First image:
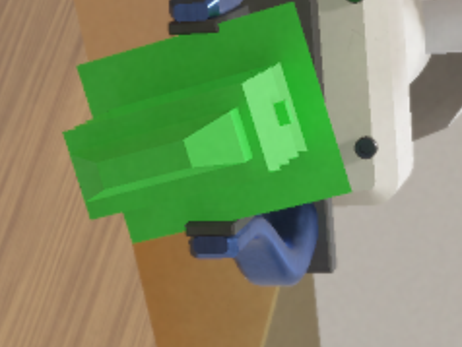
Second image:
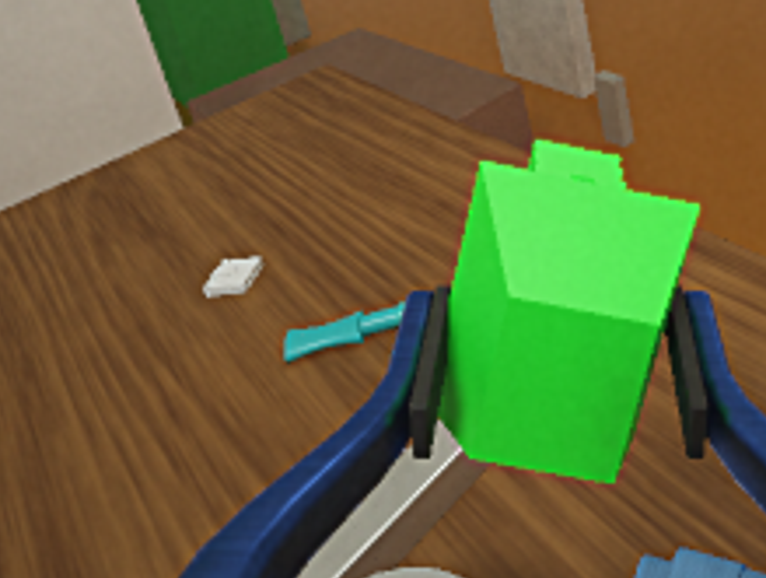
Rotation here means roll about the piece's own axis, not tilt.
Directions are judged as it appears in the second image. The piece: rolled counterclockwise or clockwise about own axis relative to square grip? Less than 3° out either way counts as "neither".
Clockwise
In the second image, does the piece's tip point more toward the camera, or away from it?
Away
